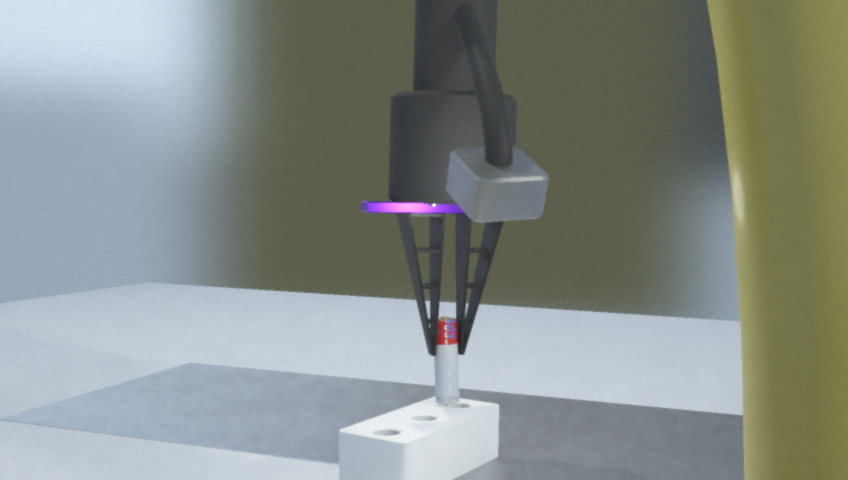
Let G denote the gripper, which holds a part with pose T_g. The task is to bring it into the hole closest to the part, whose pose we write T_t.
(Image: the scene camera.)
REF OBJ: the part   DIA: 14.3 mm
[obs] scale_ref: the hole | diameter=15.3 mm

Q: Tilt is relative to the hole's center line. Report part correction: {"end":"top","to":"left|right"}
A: {"end":"top","to":"right"}
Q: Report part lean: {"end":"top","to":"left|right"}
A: {"end":"top","to":"left"}
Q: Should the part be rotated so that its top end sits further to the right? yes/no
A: yes
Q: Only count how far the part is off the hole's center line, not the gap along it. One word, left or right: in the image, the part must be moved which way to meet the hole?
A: right
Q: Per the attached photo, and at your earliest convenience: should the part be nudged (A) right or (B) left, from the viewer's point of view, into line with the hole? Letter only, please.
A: A
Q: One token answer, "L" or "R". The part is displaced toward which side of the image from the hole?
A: L
